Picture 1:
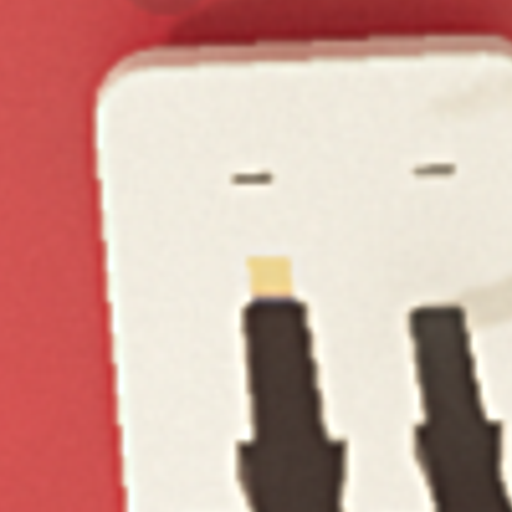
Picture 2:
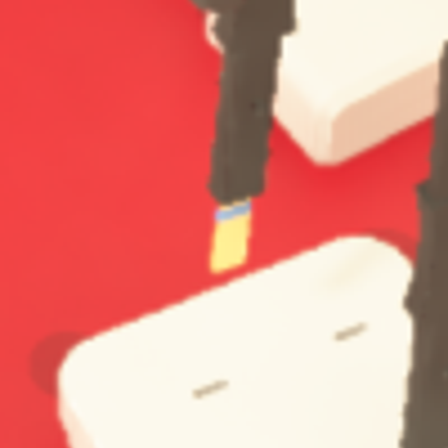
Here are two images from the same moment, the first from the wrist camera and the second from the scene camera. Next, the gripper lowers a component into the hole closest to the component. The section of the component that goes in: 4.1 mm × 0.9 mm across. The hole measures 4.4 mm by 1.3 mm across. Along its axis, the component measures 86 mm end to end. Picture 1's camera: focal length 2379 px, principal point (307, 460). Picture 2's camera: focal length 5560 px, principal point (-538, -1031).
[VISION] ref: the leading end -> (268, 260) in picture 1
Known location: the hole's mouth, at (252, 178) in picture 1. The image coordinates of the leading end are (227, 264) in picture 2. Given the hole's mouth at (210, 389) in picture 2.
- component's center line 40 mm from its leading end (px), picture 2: (254, 31)

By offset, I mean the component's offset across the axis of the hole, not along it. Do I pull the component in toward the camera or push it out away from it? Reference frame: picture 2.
Pull it in toward the camera, 1.1 mm.

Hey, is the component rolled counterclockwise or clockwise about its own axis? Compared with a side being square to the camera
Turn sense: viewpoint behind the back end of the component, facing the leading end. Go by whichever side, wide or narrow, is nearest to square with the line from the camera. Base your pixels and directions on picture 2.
counterclockwise
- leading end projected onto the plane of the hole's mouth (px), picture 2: (218, 382)
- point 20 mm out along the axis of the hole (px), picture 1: (254, 256)

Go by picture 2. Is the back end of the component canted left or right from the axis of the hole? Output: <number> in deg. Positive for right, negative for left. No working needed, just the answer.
1.5
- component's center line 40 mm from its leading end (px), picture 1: (292, 459)
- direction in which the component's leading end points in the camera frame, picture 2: [0.02, 0.77, 0.64]

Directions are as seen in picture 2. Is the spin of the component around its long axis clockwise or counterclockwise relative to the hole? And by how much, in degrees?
Can't tell exactly from this view: probably between 16.0° clockwise and 15.0° counterclockwise. A closer look or another angle would help.
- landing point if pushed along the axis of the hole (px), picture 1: (265, 174)
